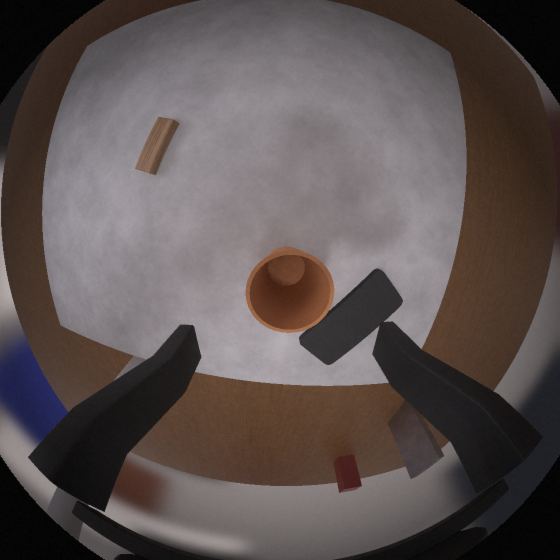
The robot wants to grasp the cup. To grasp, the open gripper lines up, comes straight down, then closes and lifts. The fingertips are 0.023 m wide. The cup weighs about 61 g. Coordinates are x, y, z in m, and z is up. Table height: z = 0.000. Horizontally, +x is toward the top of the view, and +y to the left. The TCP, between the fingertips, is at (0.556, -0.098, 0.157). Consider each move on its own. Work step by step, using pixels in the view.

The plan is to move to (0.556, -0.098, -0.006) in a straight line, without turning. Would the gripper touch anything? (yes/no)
Path of the gripper's tip: (288, 345) to (282, 266)
Height above the table: 0.157 m to -0.006 m
After 0.157 m, a finger hits the table at (234, 260).
Answer: yes

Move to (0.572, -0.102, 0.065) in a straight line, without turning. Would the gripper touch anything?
Path of the gripper's tip: (288, 345) to (288, 269)
Height above the table: 0.157 m to 0.065 m
Nothing is in the way.
Answer: No.

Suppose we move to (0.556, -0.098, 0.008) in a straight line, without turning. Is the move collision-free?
Path of the gripper's tip: (288, 345) to (282, 269)
Height above the table: 0.157 m to 0.008 m
Nothing is in the way.
Answer: Yes

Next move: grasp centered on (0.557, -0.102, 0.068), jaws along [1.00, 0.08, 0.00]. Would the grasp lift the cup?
Open fingertips: (284, 230) and (291, 331)
Their height above the table: 0.068 m
Way in: clear.
The fingers overlap it by 0.021 m from their tips.
Width at the pads: 0.074 m
Once gripped, the pads press on it head-on.
Weight: about 61 g
Center of mass: (287, 277), 0.001 m horizontally from the middle of where it's gripped
The pads can hold that.
Answer: Yes

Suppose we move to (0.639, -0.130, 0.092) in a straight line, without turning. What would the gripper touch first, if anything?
Path of the gripper's tip: (288, 345) to (327, 194)
Height above the table: 0.157 m to 0.092 m
Nothing is in the way.
Answer: Nothing

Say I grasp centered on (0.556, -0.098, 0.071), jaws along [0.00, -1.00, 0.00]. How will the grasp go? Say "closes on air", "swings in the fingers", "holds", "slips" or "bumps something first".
Open fingertips: (229, 288) and (338, 287)
Their height above the table: 0.071 m
Way in: clear.
The fingers overlap it by 0.018 m from their tips.
Width at the pads: 0.074 m
Once gripped, the pads press on it head-on.
Weight: about 61 g
Center of mass: (287, 277), 0.002 m horizontally from the middle of where it's gripped
The pads can hold that.
Answer: holds

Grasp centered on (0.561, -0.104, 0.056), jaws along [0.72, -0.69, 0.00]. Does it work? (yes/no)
Open fingertips: (255, 311) and (327, 241)
Their height above the table: 0.056 m
Way in: clear.
The fingers overlap it by 0.033 m from their tips.
Width at the pads: 0.072 m
Once gripped, the pads press on it about 5° from head-on.
Weight: about 61 g
Center of mass: (287, 277), 0.002 m horizontally from the middle of where it's gripped
The pads can hold that.
Answer: yes
